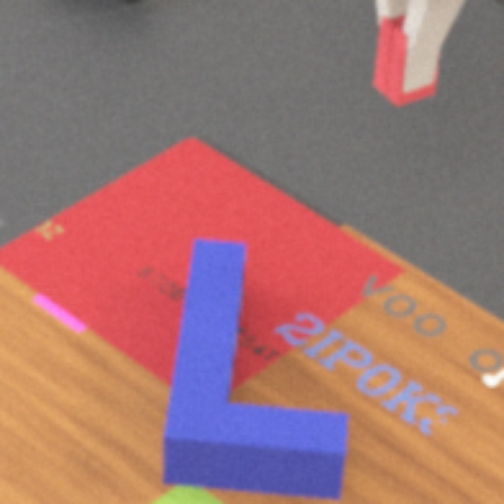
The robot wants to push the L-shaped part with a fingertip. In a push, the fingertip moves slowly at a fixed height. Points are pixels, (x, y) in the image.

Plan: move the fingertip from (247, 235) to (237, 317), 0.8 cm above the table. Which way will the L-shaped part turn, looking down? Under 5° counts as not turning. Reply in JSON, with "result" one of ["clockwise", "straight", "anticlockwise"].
{"result": "straight"}
